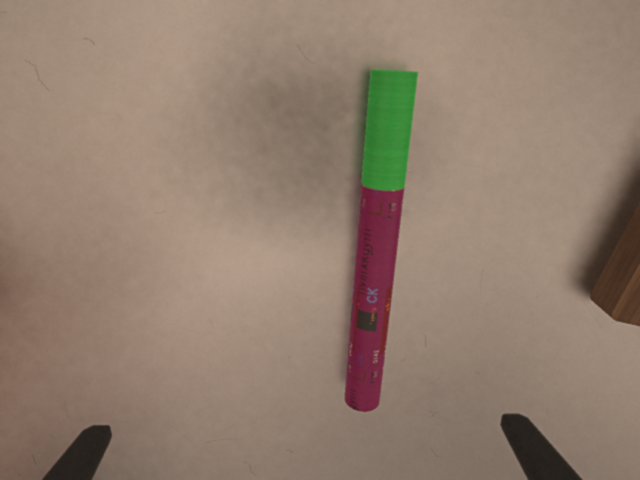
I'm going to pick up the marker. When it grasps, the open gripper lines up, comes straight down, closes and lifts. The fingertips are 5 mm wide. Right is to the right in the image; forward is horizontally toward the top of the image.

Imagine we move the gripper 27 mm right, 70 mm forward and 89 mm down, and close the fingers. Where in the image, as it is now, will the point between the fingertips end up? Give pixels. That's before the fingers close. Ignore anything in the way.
(382, 76)

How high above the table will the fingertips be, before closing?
6 mm

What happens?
It's held firmly, and lifts cleanly.
